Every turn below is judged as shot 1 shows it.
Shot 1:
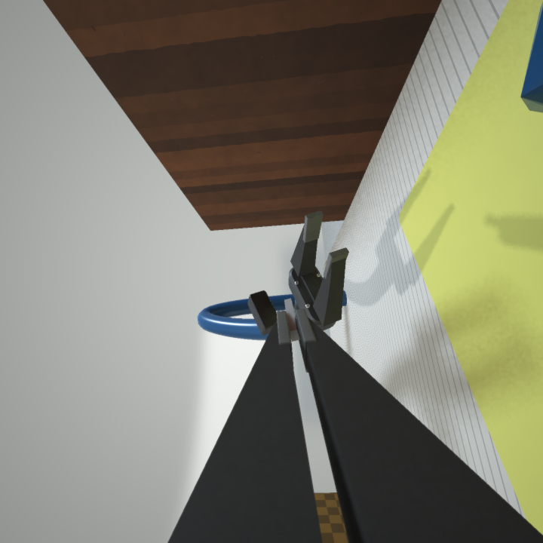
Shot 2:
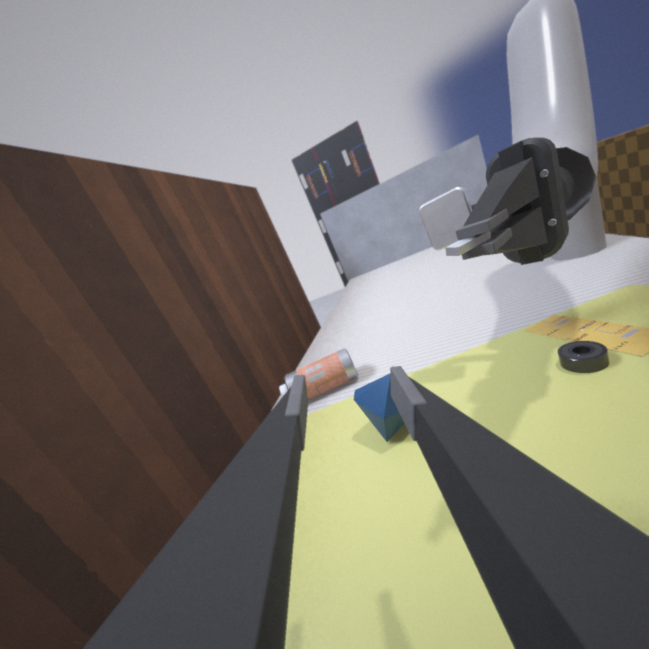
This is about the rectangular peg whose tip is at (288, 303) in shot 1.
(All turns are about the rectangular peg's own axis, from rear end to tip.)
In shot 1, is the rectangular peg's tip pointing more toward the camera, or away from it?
away
